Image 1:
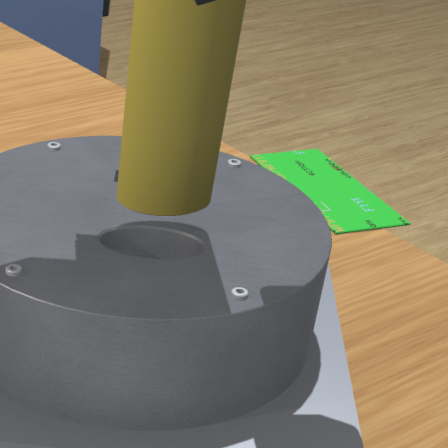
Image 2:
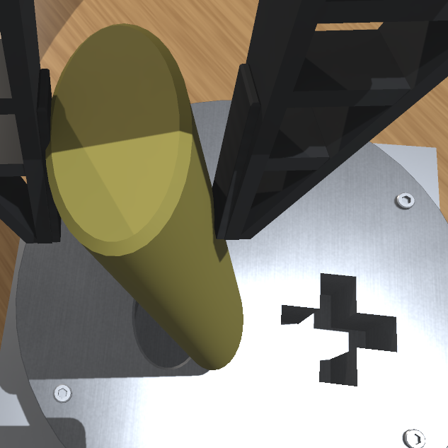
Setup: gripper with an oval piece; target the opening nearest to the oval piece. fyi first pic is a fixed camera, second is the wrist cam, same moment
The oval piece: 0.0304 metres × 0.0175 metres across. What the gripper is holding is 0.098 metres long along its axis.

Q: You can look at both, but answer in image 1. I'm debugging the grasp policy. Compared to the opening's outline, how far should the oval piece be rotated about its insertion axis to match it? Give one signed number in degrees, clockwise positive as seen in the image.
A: 8.2°

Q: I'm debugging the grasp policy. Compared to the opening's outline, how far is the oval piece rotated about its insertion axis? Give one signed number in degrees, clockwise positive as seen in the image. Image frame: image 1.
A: -8.2°

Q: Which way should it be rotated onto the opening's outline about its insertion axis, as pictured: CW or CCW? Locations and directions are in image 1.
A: CW

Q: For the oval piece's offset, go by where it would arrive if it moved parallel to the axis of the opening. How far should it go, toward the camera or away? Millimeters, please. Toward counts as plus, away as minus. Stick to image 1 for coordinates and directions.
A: +10.2 mm

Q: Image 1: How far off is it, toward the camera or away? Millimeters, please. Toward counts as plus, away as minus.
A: -10.2 mm

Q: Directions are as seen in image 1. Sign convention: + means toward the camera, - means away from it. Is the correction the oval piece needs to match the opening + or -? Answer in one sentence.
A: The correction is +.

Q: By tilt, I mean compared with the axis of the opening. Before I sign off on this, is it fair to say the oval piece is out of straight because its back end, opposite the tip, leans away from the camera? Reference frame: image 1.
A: No

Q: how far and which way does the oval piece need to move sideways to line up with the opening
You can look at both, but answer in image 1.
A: 2.2 mm left

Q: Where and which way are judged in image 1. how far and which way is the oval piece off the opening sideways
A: 2.2 mm right
